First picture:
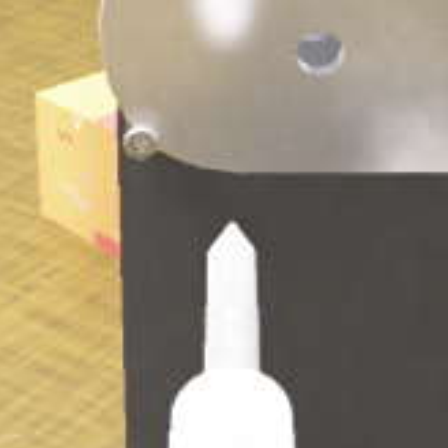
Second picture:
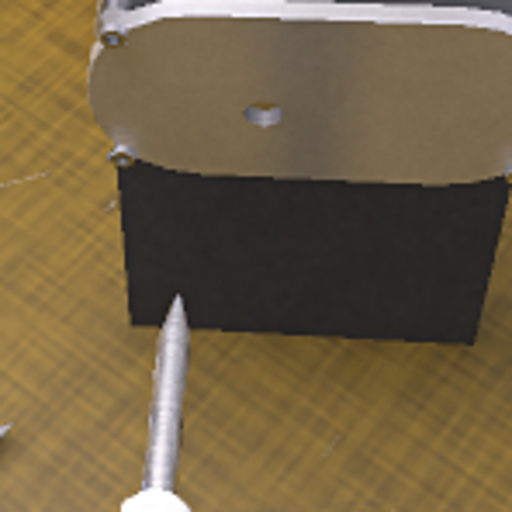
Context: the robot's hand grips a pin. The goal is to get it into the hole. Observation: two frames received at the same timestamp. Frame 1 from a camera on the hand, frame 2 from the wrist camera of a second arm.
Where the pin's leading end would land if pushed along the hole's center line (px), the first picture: [229, 116]
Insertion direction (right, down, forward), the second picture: [0.10, -0.76, 0.64]
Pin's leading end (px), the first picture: [232, 226]

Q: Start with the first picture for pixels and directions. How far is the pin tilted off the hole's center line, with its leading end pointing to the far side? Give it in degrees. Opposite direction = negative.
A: 2

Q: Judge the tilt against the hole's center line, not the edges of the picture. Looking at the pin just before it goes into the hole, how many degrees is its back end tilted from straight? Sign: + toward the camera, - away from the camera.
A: +2°
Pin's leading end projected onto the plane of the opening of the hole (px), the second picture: [191, 144]
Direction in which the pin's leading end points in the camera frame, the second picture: [0.11, -0.74, 0.66]
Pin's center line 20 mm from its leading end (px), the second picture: [168, 403]
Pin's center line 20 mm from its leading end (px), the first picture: [232, 313]
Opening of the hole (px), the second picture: [263, 113]

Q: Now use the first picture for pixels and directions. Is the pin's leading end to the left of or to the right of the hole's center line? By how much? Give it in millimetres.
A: 13.5 mm left
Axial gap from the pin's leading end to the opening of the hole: 32.1 mm

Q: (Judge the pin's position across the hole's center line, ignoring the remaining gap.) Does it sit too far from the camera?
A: Yes.

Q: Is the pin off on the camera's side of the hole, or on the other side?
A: the other side
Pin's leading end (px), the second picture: [178, 297]
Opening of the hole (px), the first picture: [320, 53]
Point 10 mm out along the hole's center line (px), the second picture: [261, 159]
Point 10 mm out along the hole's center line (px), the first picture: [325, 80]

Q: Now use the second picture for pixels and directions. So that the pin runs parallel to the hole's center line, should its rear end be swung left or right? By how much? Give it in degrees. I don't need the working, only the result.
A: 1° right

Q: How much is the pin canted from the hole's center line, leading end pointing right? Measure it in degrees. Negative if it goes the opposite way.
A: 1

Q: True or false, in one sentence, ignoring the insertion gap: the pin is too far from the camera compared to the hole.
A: True, it is too far from the camera.

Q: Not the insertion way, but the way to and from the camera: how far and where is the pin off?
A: 9.9 mm too far from the camera
